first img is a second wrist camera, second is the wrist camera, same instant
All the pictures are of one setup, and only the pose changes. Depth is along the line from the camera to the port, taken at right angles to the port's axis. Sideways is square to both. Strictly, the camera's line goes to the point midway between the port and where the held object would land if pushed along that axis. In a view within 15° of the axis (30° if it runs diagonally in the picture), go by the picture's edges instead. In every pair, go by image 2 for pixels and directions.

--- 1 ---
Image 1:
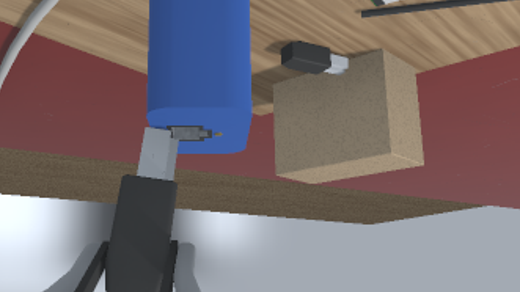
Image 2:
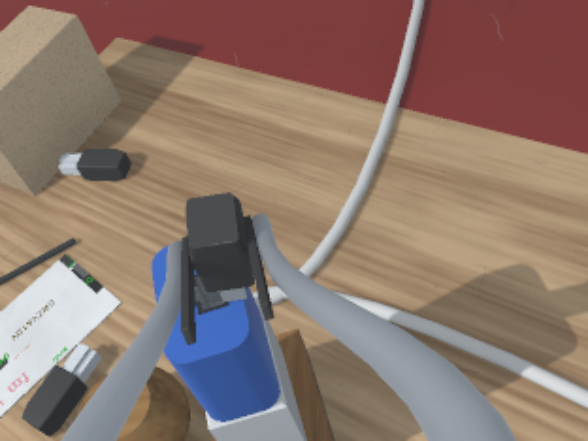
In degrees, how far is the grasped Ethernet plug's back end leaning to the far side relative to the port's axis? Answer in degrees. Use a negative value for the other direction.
-18
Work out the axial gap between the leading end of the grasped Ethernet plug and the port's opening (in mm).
2.1 mm

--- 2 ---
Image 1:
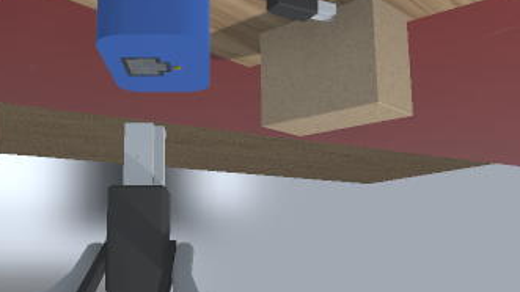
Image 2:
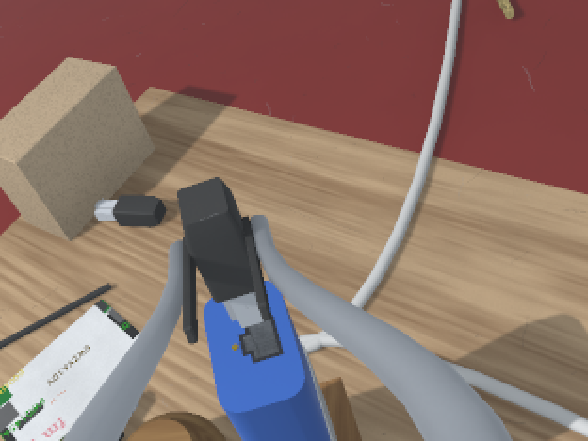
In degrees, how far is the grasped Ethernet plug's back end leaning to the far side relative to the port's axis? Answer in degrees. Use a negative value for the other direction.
0
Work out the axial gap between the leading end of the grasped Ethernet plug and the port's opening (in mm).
15.4 mm

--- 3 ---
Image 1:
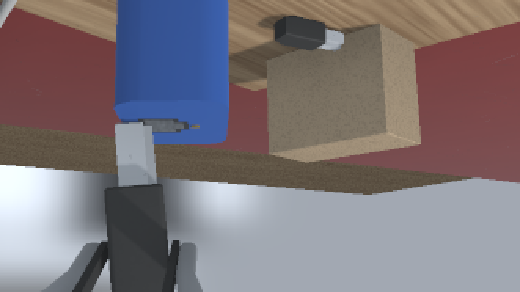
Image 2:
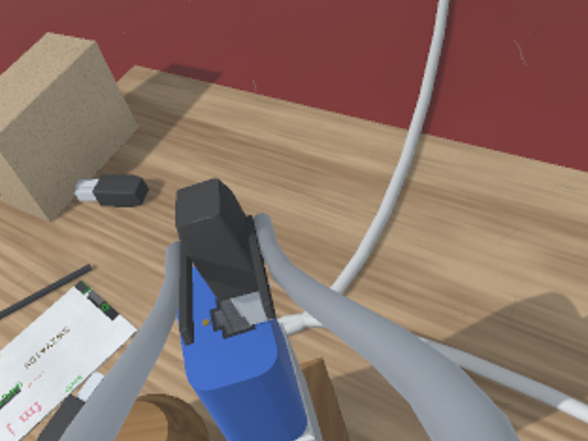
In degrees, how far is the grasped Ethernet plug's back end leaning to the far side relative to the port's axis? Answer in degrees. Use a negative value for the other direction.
+2
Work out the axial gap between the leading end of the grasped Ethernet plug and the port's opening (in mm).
0.7 mm

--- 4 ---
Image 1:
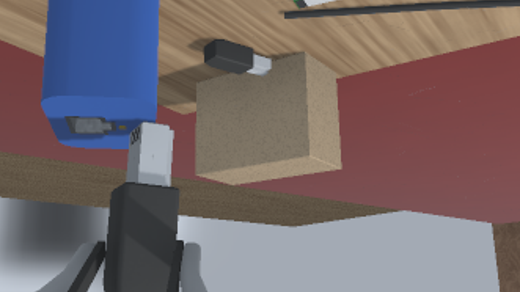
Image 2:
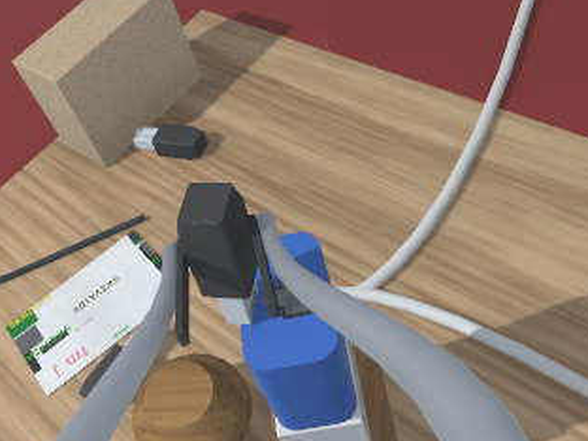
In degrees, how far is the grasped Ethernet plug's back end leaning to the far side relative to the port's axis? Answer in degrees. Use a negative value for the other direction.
+1
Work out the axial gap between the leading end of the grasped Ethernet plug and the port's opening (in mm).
0.5 mm

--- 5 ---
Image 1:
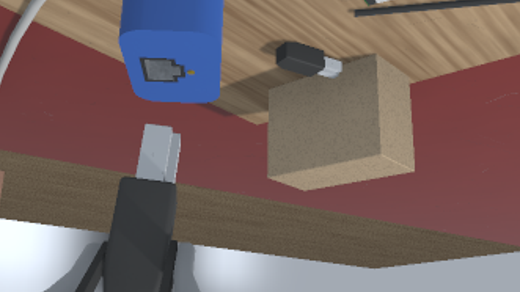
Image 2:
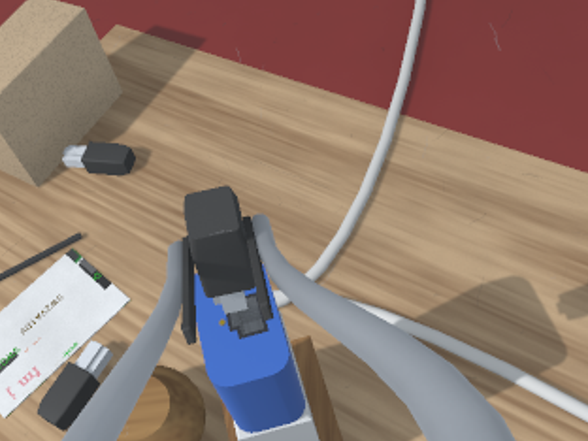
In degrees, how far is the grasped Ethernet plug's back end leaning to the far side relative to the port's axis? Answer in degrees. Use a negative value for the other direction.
-6
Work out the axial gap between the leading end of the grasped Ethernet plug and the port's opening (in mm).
19.5 mm
